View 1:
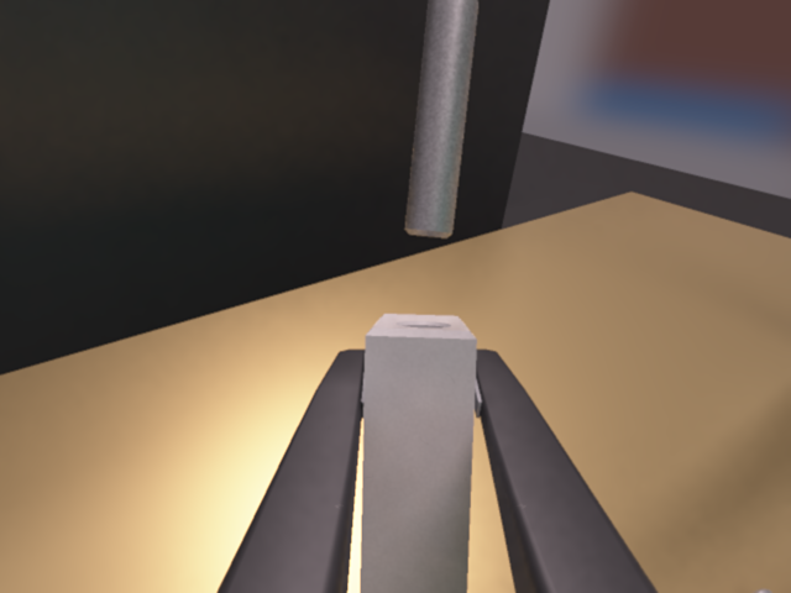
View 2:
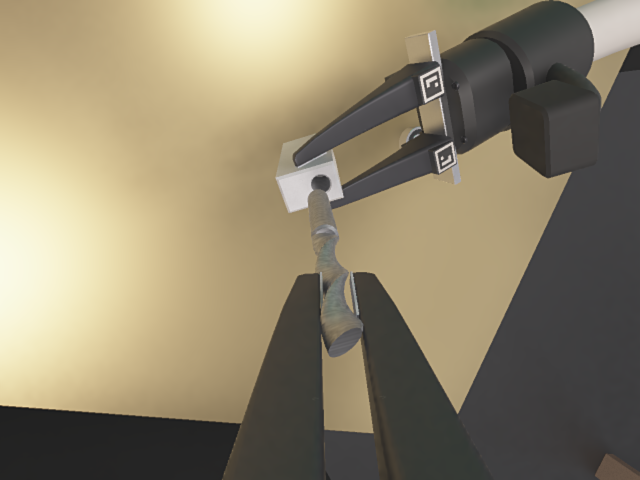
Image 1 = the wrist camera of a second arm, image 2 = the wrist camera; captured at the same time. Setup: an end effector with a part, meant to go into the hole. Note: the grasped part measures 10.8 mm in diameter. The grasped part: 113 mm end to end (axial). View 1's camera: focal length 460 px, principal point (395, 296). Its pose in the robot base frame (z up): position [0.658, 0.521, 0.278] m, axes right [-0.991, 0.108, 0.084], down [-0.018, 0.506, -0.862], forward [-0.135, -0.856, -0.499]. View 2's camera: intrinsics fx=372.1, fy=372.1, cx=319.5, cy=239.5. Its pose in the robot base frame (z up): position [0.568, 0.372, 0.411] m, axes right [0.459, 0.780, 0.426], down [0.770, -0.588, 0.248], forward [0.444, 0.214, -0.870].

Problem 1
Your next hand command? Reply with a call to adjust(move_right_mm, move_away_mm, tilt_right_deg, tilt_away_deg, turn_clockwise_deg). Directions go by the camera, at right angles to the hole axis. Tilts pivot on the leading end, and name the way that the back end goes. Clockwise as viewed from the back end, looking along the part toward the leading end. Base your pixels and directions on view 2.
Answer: adjust(2.1, 0.0, -2, 5, 0)
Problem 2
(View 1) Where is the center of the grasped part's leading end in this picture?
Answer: (428, 235)
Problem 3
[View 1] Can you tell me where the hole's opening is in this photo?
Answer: (423, 324)
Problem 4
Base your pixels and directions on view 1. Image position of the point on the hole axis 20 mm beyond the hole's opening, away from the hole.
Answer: (426, 235)
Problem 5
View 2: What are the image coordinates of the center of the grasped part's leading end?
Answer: (317, 198)
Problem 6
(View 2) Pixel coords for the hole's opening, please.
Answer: (320, 184)
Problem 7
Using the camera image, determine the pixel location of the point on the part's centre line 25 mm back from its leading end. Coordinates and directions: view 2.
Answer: (321, 215)
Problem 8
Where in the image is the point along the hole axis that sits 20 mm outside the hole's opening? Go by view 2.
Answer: (321, 198)
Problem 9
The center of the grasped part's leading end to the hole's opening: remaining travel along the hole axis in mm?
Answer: 20.1 mm
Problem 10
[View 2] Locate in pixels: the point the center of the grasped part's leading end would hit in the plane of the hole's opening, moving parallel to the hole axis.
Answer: (317, 184)
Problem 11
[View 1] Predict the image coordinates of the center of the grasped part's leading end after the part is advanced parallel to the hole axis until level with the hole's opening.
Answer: (425, 323)
